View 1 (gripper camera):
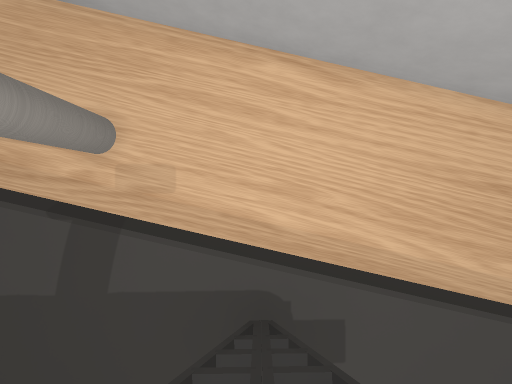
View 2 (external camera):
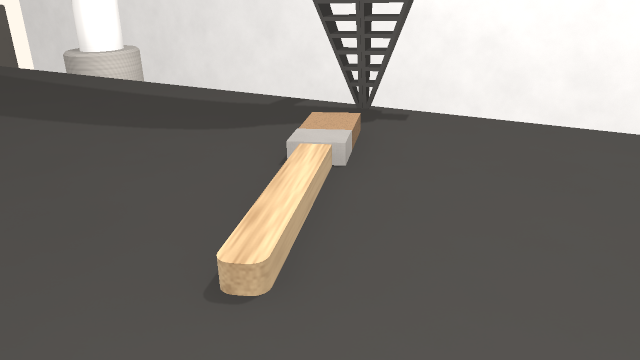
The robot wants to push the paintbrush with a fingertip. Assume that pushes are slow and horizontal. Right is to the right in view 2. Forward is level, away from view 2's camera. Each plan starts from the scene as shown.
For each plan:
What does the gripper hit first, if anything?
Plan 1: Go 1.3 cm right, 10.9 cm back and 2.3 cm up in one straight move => Nothing
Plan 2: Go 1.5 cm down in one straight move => The table
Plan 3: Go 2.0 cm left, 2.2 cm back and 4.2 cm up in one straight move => Nothing
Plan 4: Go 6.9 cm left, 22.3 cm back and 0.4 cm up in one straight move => The paintbrush
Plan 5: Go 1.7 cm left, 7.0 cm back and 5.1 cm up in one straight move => Nothing
